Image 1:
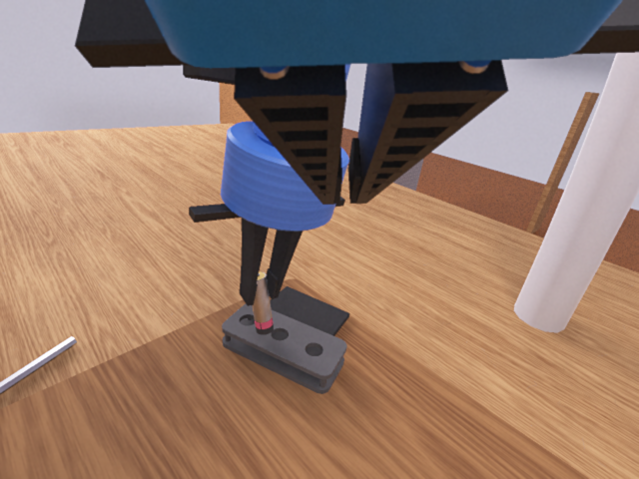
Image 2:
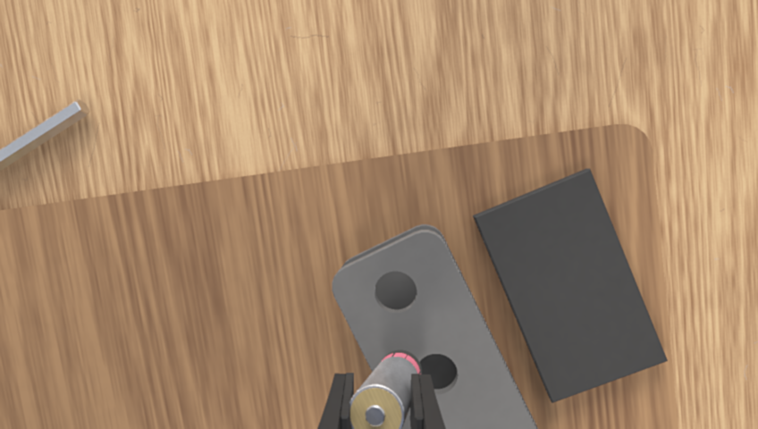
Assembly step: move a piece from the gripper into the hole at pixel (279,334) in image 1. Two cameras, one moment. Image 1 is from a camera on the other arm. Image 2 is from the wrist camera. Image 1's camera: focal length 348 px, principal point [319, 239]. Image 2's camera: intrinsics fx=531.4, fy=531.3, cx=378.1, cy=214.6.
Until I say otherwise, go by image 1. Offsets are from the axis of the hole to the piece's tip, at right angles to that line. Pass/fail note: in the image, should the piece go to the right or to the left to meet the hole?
To the right
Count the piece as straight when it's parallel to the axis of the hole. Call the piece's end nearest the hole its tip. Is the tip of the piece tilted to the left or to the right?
The tip is tilted to the right.
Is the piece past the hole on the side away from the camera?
No
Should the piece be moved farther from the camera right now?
Yes
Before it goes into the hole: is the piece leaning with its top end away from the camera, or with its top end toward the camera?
away
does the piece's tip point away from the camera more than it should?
no
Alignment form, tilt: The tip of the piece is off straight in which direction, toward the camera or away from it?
The tip is off straight by 6° toward the camera.
